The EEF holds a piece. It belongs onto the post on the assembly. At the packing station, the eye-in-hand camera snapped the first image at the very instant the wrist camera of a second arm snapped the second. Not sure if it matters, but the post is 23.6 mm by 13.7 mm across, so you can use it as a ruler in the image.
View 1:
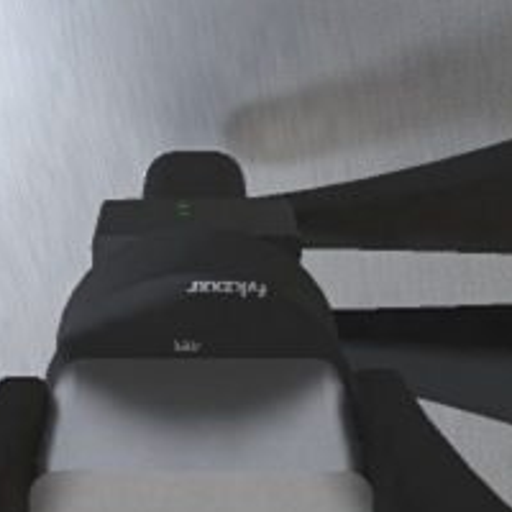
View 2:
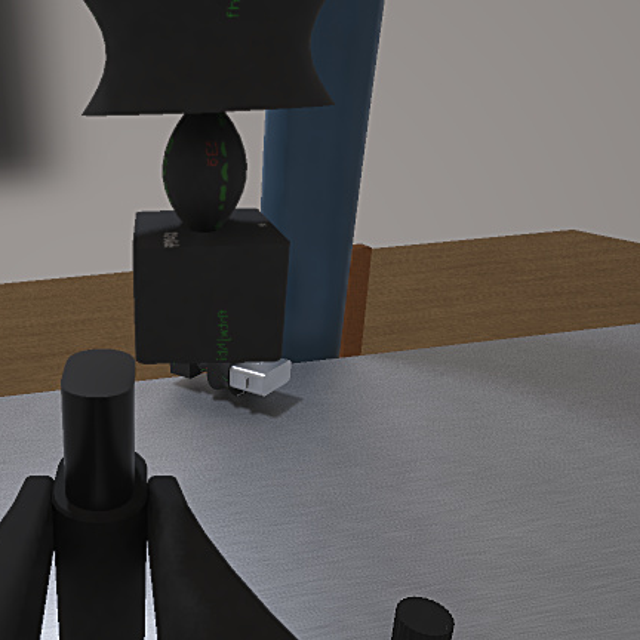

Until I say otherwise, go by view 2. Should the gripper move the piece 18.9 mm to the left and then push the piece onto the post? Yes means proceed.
Yes. It's already straight, so go ahead.
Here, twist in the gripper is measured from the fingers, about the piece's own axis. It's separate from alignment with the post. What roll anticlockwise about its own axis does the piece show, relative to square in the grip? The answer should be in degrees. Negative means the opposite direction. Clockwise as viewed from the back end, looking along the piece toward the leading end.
-2
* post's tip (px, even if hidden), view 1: (193, 338)
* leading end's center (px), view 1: (195, 261)
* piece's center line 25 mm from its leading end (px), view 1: (196, 319)
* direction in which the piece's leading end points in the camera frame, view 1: [0.01, -0.32, 0.95]
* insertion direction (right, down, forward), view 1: [0.02, -0.29, 0.96]
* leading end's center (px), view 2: (200, 328)
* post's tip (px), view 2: (99, 370)
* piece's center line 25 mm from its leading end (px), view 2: (203, 188)
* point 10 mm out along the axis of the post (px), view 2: (98, 321)
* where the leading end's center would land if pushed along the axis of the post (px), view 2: (198, 373)
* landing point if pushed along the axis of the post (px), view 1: (195, 245)
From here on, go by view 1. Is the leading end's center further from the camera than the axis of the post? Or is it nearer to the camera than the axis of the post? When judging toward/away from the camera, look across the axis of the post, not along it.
nearer
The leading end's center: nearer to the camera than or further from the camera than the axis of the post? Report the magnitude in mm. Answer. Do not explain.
nearer, 18.9 mm
